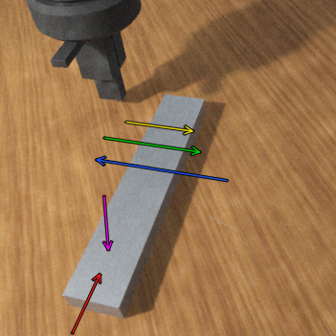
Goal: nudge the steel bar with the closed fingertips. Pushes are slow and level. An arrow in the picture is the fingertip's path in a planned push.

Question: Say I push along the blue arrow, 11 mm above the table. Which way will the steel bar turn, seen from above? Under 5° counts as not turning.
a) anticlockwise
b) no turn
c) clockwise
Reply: a

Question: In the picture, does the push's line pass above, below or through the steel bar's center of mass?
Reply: Above it

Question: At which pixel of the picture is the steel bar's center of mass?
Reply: [148, 185]

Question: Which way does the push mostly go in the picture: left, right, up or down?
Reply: left

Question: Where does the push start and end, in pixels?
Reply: From [227, 180] to [96, 159]
